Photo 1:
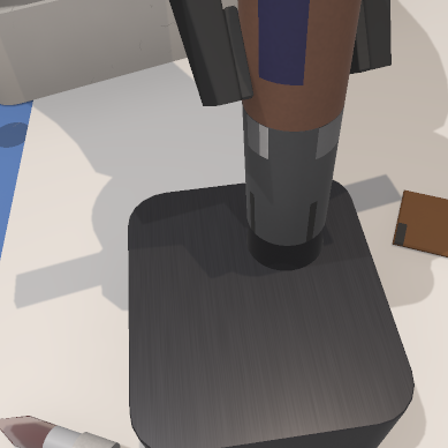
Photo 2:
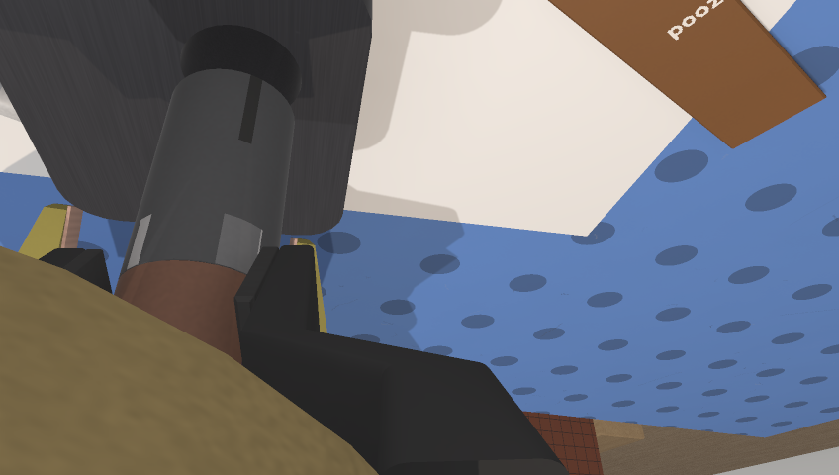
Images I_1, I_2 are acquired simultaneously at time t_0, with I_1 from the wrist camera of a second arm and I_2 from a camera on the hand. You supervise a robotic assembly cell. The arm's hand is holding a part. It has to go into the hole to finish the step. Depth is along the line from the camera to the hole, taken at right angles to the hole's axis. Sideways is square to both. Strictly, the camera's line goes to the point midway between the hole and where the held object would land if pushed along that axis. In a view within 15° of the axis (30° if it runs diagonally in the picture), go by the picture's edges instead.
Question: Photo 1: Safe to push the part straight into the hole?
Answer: Yes. It's lined up and straight, so slide it straight in.
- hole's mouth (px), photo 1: (284, 238)
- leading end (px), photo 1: (286, 215)
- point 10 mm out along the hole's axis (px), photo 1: (286, 215)
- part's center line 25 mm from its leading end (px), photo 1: (290, 141)
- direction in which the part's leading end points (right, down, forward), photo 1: [0.03, 0.55, 0.83]
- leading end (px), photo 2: (234, 114)
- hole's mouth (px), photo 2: (242, 74)
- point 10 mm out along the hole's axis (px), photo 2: (234, 113)
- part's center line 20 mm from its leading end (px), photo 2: (216, 204)
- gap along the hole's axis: 10.2 mm
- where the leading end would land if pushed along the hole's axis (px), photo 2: (242, 74)
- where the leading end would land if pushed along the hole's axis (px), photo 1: (284, 238)
